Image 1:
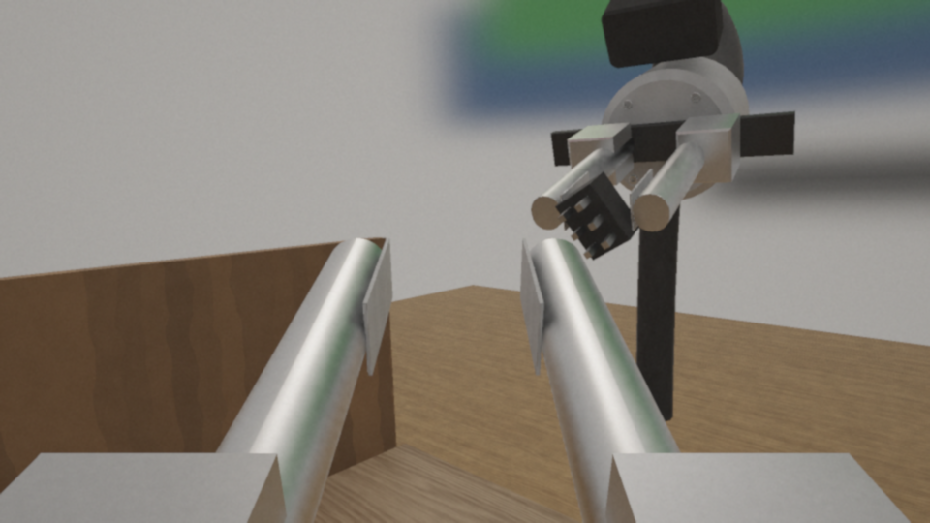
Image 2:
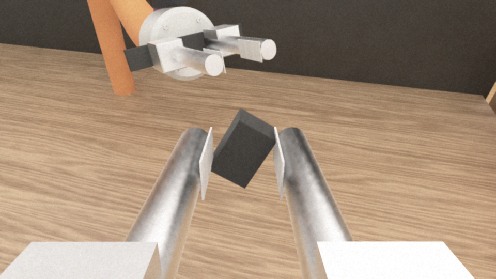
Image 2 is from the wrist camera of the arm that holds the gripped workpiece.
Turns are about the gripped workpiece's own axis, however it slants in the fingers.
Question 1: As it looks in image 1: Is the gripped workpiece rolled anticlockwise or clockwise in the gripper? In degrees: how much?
31° anticlockwise
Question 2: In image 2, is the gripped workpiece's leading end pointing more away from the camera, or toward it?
Away
